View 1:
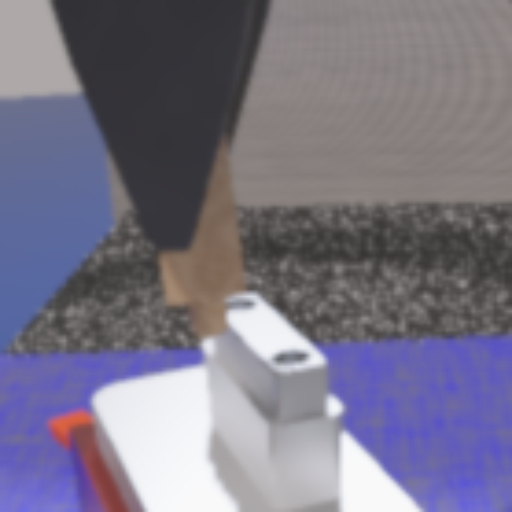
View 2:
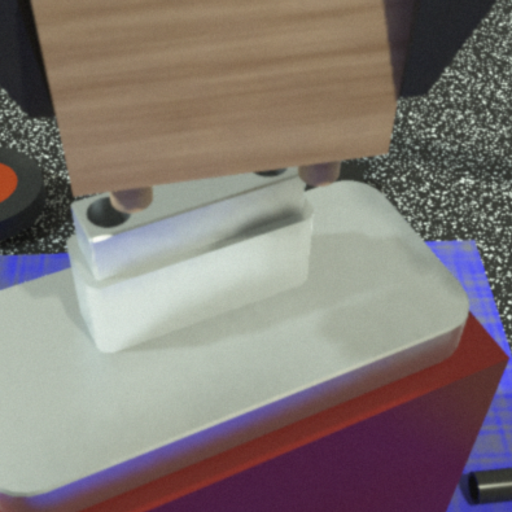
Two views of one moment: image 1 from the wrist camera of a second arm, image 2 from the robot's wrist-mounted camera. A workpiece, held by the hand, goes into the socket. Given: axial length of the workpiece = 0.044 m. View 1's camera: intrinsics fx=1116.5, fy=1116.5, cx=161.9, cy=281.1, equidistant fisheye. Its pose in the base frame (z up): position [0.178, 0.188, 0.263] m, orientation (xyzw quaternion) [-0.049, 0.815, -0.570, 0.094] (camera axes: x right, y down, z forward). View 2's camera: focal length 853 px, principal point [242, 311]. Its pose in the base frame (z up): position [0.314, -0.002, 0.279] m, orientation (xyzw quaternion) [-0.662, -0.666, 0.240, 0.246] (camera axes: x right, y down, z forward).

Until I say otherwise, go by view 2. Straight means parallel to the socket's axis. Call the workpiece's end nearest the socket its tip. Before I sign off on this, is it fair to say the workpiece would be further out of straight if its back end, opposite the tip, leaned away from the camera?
No
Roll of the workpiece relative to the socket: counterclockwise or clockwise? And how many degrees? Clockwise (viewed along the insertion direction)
clockwise, 14 degrees
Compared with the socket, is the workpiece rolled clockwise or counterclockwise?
clockwise
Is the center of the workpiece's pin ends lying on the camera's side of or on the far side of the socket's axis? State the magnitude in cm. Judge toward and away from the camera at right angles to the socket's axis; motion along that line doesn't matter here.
camera's side, 1.0 cm
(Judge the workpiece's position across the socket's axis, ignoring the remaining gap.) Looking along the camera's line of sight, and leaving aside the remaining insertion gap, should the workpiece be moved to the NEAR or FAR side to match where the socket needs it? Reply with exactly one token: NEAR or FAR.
FAR
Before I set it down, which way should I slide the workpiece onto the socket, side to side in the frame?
Left
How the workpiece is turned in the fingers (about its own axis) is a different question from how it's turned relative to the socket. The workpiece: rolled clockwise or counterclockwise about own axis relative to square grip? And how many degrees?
counterclockwise, 9 degrees
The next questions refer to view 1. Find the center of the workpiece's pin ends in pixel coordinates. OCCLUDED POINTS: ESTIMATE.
[207, 302]
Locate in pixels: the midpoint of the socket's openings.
[264, 329]
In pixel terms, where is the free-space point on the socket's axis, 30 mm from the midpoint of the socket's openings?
[253, 179]
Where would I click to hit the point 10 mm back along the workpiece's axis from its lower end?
[200, 252]
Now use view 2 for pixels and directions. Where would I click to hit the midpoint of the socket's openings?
[190, 186]
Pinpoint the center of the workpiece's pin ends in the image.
[226, 187]
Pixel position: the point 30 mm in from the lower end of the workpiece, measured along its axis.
[223, 20]
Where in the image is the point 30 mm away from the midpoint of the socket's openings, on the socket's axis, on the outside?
[183, 30]
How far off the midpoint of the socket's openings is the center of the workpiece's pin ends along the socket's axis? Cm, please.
0.8 cm
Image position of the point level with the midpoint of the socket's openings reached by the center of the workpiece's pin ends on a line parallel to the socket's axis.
[226, 225]
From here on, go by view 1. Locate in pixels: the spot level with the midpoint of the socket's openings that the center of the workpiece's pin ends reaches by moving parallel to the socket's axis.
[211, 343]
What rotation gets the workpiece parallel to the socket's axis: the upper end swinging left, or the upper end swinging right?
right
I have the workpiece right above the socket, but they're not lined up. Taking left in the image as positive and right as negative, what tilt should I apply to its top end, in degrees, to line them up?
-3°
